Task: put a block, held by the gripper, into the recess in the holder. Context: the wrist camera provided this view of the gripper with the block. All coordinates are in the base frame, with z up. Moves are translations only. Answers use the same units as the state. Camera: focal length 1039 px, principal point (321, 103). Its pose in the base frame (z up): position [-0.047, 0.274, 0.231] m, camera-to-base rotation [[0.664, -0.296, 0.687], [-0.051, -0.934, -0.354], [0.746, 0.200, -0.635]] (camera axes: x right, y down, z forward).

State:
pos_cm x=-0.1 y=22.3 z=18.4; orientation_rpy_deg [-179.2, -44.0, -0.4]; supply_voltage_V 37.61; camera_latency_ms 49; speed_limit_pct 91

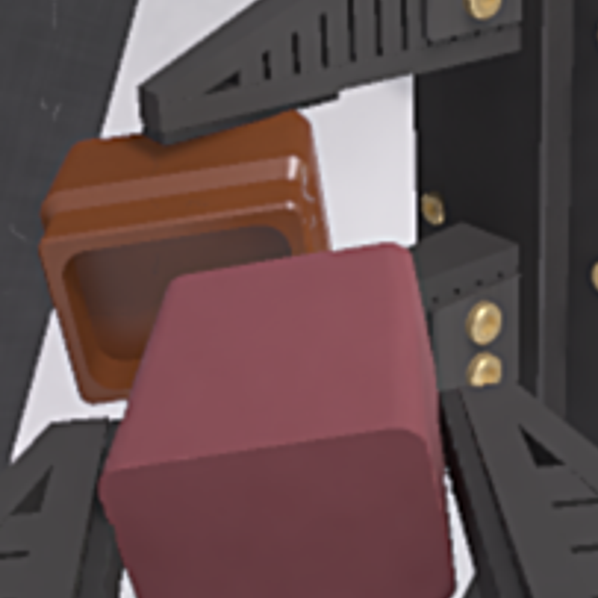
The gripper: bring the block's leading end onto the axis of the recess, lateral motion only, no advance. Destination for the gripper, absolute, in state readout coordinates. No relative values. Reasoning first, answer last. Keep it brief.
Now at x=-0.1 y=22.3 z=18.4
Move by x=-0.8 y=-0.7 z=-0.9
x: -0.1 - 0.8 = -0.9
y: 22.3 - 0.7 = 21.6
z: 18.4 - 0.9 = 17.5
Final answer: x=-0.9 y=21.6 z=17.5
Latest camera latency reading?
49 ms
